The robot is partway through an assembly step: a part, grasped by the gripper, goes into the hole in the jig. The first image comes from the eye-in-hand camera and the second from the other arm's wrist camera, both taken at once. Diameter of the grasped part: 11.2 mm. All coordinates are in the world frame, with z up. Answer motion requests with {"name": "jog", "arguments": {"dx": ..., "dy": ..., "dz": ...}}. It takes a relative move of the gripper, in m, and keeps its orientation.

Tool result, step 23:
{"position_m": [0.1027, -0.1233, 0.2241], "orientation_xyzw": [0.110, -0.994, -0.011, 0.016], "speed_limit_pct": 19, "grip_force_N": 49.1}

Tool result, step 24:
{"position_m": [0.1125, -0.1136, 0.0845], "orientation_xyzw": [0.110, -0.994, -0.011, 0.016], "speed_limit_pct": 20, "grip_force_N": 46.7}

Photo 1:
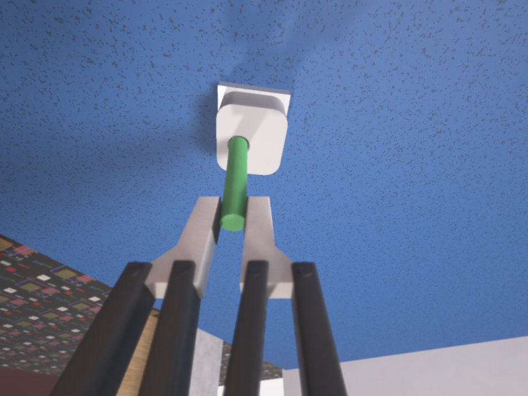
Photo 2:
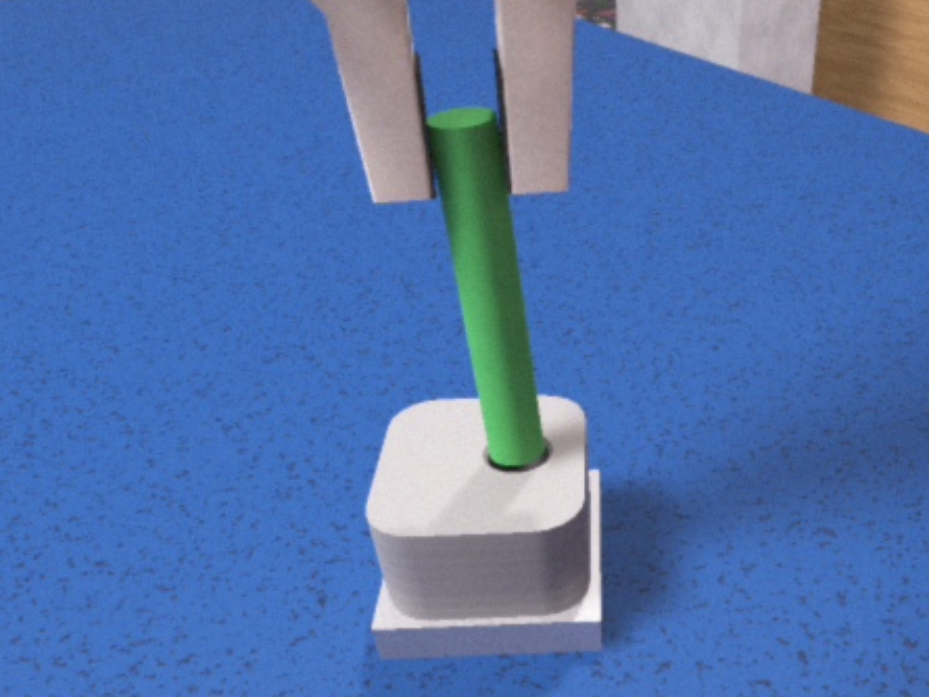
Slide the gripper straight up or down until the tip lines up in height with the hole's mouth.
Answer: {"name": "jog", "arguments": {"dx": 0.0000, "dy": 0.0000, "dz": -0.0016}}

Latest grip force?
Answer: 46.7 N
